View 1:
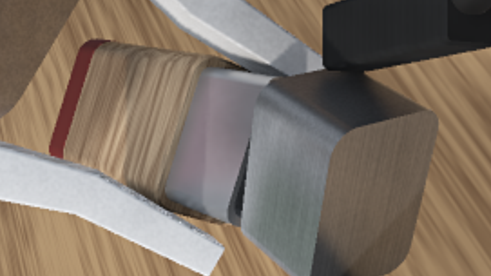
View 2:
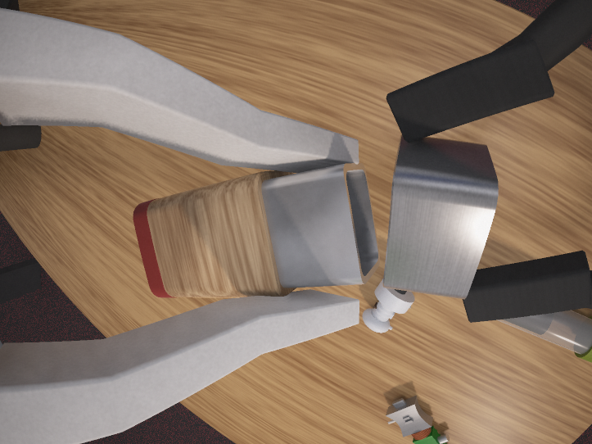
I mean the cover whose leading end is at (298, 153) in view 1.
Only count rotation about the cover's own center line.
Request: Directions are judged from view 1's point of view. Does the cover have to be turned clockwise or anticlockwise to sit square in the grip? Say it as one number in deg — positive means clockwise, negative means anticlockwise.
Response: 14

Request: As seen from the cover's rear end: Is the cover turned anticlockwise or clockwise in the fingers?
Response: Anticlockwise
